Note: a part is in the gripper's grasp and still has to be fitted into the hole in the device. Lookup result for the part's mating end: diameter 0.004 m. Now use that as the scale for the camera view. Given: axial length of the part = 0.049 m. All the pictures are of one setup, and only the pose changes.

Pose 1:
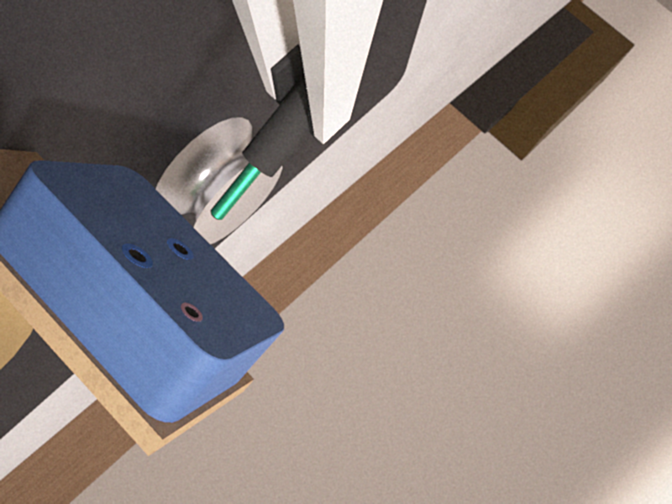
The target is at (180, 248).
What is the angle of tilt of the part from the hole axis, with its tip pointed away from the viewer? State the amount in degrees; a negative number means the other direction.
-1
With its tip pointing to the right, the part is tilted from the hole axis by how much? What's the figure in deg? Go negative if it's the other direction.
-1
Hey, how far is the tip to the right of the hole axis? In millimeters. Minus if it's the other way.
1.8
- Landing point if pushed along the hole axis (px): (191, 246)

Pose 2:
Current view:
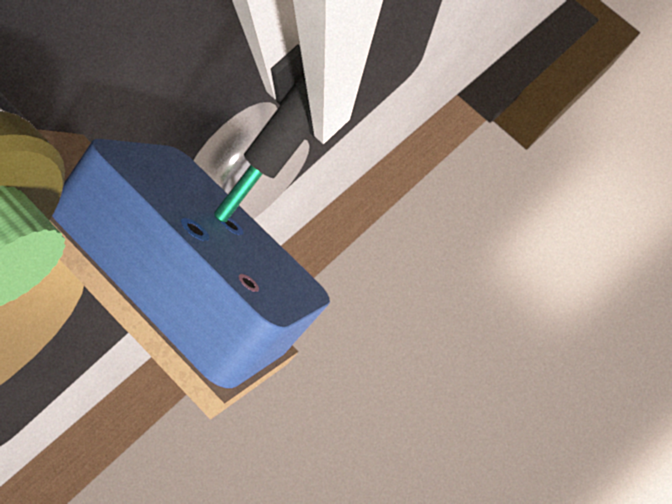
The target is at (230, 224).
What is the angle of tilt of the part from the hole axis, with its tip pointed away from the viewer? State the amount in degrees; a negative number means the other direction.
0
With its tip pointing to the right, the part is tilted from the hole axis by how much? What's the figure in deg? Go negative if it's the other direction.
1
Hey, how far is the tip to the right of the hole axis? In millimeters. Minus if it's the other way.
-3.5
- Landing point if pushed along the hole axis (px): (218, 218)

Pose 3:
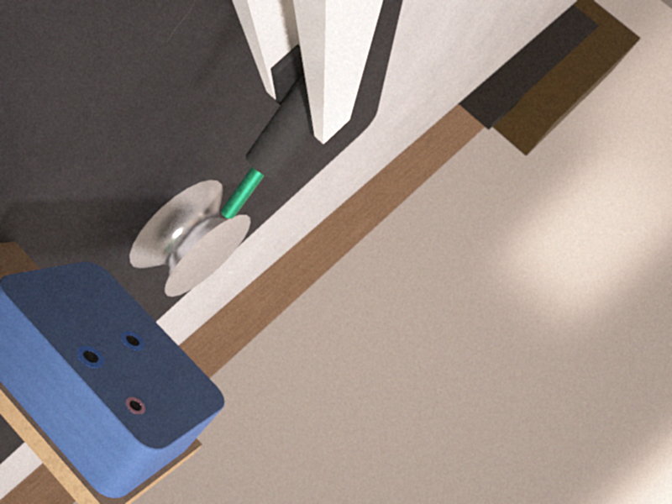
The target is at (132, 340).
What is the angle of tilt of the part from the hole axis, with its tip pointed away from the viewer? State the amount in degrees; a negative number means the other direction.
7
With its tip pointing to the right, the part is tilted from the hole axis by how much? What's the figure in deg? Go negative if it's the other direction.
2
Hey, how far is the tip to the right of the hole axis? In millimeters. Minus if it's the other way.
-1.0
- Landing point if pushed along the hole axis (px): (126, 343)

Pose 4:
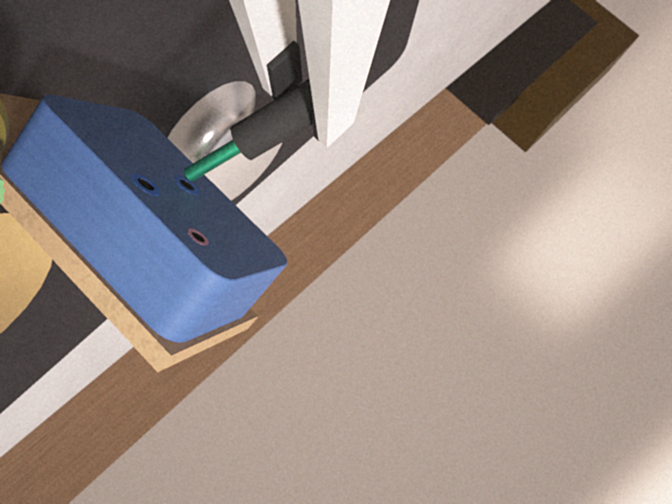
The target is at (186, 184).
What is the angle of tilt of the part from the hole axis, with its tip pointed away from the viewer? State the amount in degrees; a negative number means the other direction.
8
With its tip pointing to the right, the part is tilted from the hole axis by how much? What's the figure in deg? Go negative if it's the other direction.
-20
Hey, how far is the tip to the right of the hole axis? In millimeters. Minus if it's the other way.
-1.3
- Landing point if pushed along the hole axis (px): (182, 183)

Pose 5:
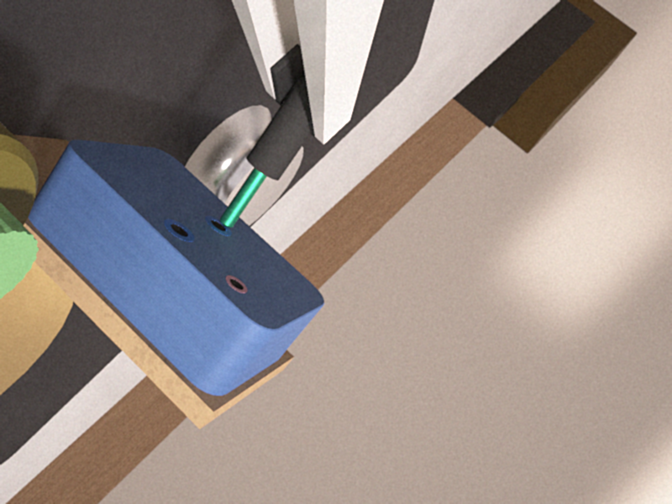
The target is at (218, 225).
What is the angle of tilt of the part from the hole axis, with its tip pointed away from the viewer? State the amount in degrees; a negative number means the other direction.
-1
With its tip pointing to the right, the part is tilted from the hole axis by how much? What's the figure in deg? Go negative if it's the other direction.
2
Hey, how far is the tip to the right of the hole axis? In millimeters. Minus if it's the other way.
1.1
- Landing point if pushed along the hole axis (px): (224, 224)

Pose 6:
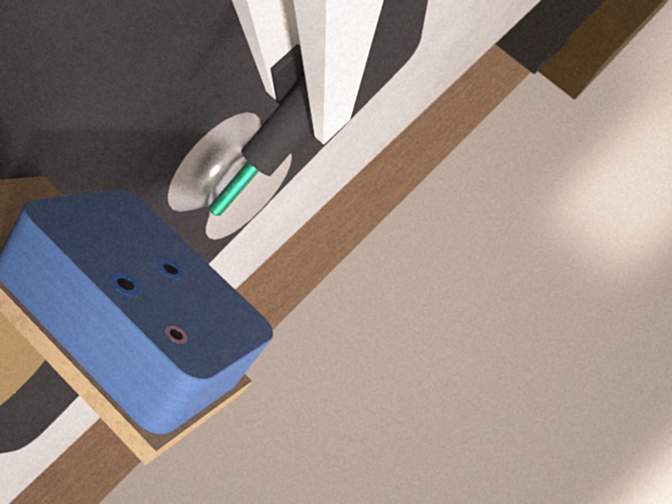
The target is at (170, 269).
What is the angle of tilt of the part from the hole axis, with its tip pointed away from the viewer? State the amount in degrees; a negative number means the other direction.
-3
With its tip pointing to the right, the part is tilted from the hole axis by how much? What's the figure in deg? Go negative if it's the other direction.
-7
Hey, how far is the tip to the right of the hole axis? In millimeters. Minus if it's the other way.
1.2
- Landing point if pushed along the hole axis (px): (174, 271)

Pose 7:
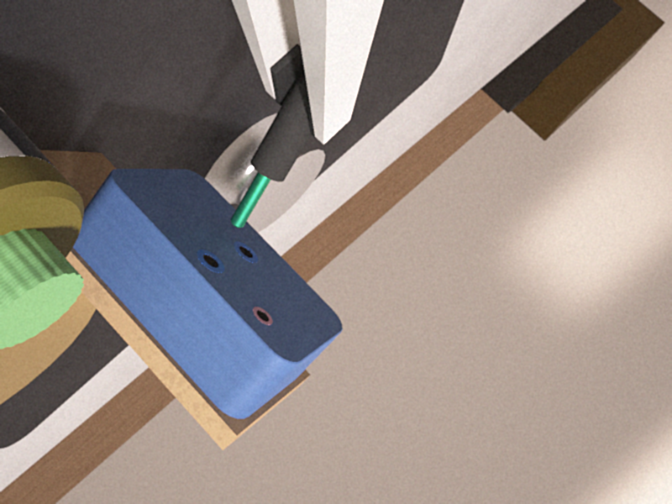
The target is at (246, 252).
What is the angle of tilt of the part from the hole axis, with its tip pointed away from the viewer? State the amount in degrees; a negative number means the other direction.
4
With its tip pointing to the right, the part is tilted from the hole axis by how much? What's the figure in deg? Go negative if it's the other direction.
8
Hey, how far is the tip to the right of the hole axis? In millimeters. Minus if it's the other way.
-6.8
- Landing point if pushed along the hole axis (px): (228, 233)

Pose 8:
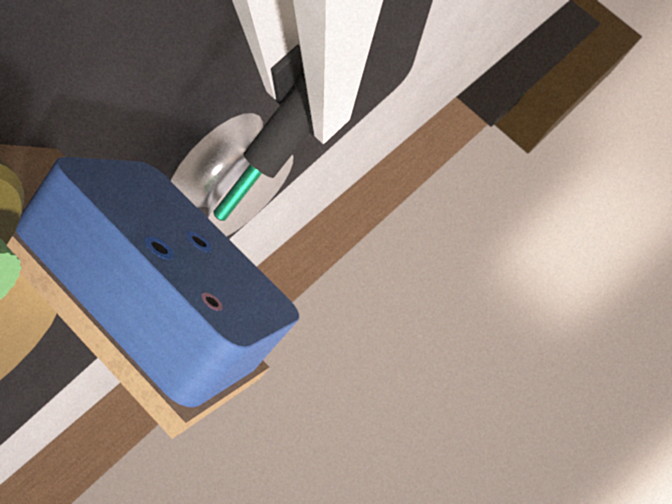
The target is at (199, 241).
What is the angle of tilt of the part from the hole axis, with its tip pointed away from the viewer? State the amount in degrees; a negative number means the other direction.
0
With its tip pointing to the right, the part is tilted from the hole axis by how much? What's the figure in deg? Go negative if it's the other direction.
0
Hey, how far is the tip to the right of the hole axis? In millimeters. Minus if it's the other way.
0.0
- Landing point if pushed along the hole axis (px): (199, 241)
